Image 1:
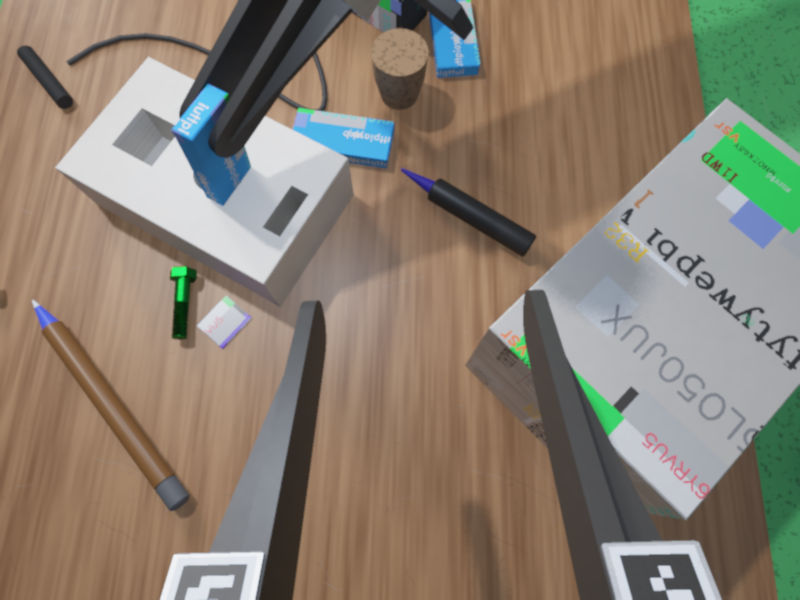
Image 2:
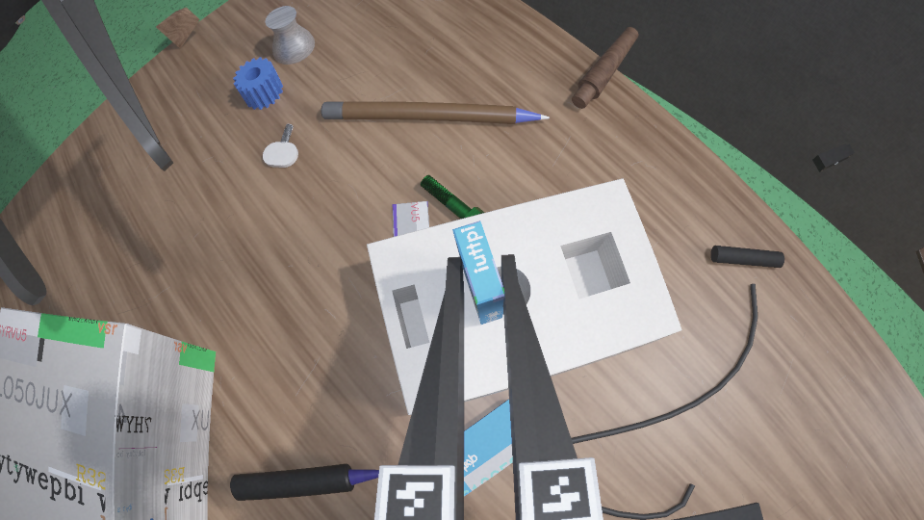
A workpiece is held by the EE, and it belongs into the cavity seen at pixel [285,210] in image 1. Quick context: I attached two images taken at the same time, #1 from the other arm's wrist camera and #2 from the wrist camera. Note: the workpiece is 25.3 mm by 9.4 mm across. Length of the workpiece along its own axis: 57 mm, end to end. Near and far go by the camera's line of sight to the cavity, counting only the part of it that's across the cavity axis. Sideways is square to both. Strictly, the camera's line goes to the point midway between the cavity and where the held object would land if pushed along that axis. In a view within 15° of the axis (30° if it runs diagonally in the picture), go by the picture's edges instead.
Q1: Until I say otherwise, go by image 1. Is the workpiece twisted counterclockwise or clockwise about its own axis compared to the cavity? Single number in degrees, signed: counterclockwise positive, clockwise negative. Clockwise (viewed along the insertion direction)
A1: 2
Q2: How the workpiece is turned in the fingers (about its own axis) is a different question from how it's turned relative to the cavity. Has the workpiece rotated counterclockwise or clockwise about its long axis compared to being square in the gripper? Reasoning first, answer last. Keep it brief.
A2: Across its tip, its midline runs from (215, 201) to (243, 164)
Square in the fingers, that would run from (210, 198) to (248, 167)
So it's rolled about 15° counterclockwise
So: Counterclockwise
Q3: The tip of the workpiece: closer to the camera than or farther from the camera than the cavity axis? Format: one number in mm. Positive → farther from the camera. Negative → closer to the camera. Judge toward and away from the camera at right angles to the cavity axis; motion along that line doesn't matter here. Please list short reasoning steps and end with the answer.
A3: Image 1: tip at (229, 182), cavity at (285, 210)
Image 2: tip at (482, 293), cavity at (410, 316)
Let g be the gap along the axis, d the offset away from image 1's camera, and s the offset to the right in image 1
s ≈ -17.9 mm
In image 1 it looks 22.5 mm out along the axis: 0.47 g + 0.88 d + 0.06 s = 22.5
In image 2 it looks -7.3 mm out along the axis: 0.22 g - 0.73 d - 0.65 s = -7.3
Solving: g = 1.0 mm, d = 26.2 mm
So: 26.2
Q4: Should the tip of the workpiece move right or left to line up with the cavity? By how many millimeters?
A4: 17.9 mm right
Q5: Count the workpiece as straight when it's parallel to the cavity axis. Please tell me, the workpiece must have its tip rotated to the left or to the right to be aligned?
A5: To the right.
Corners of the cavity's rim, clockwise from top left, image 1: (291, 185), (308, 194), (279, 236), (262, 227)
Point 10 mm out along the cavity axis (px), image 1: (281, 201)
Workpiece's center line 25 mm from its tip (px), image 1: (218, 154)
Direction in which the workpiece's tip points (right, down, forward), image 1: [-0.08, 0.30, 0.95]
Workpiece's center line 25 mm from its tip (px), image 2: (481, 281)
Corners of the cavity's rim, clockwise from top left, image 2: (391, 290), (414, 284), (429, 342), (406, 348)
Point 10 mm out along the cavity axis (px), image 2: (407, 311)
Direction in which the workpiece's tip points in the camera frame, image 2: [0.06, 0.24, 0.97]
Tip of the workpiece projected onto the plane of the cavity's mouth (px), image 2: (482, 293)
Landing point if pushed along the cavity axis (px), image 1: (230, 183)
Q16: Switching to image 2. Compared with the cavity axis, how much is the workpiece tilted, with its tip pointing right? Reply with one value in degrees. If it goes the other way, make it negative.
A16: 3
